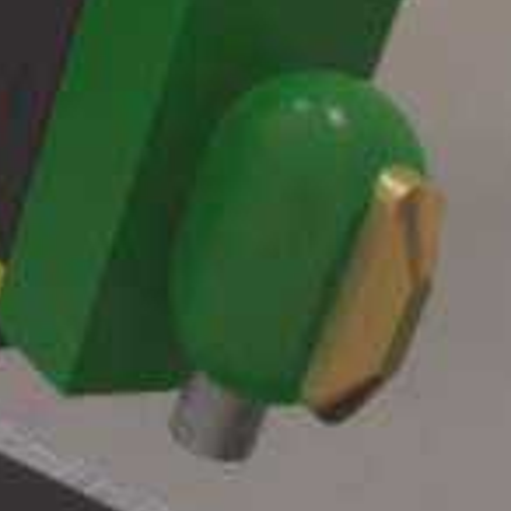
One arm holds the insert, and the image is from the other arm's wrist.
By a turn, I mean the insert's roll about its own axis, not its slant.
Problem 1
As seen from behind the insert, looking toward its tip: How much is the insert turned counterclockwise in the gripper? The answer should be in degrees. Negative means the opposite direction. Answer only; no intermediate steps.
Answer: 13
